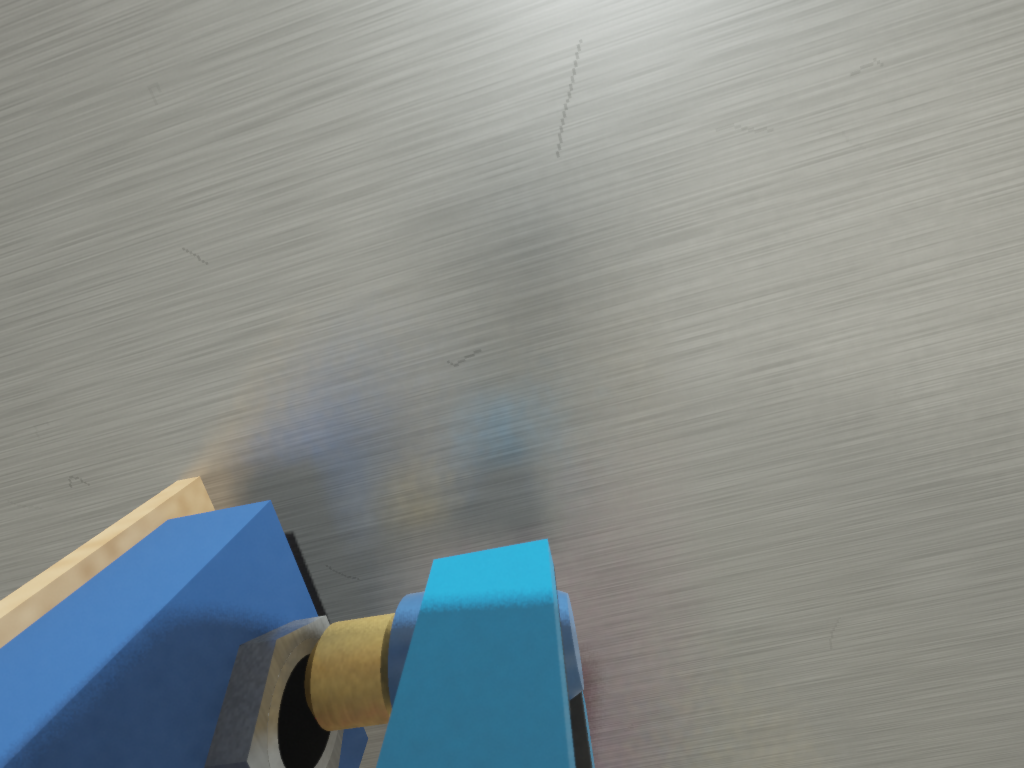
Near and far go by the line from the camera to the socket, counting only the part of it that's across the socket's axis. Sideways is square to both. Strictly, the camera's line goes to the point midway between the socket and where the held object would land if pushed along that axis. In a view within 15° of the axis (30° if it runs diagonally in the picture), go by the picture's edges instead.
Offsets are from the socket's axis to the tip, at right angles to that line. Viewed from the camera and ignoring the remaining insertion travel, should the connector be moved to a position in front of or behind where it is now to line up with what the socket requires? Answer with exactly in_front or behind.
in_front

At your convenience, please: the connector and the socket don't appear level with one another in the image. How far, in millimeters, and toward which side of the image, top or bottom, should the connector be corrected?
Toward the bottom, 4.1 mm

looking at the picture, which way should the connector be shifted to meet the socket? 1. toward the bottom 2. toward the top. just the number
1

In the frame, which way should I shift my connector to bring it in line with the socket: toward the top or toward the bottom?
bottom
